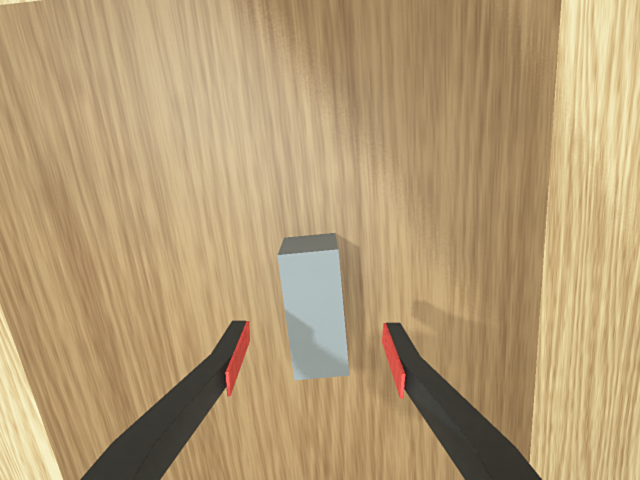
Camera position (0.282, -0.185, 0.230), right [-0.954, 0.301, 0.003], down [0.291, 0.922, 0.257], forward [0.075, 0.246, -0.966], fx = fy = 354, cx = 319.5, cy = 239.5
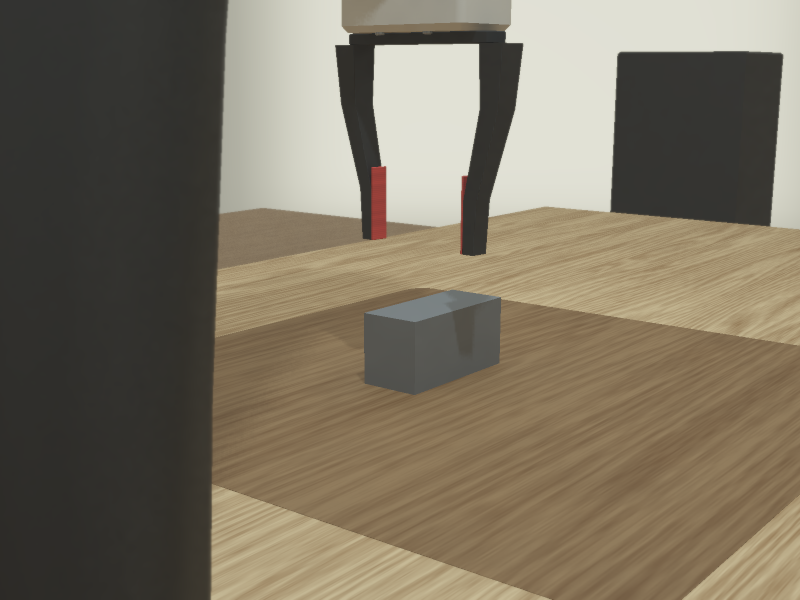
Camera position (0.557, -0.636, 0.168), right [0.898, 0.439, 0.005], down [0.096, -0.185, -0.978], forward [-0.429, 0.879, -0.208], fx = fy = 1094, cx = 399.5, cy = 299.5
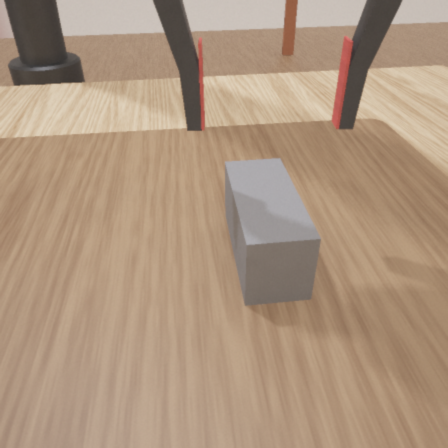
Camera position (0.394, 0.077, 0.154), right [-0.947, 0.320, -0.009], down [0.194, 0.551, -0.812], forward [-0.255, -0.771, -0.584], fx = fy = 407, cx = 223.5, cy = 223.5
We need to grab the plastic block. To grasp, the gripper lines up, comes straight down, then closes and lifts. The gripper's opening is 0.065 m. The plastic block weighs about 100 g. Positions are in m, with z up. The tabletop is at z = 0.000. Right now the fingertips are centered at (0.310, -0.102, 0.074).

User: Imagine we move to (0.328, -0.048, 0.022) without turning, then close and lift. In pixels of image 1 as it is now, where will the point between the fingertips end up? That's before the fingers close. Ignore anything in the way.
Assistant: (315, 368)

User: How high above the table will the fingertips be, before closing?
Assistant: 0.022 m

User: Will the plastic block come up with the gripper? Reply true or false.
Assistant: false

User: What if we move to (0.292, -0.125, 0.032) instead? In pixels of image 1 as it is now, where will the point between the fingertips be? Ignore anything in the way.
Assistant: (334, 253)

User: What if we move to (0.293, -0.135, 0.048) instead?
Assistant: (328, 245)

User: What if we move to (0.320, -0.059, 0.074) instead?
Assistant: (321, 407)

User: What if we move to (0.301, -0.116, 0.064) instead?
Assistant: (324, 293)

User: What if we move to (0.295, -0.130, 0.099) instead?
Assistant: (330, 293)
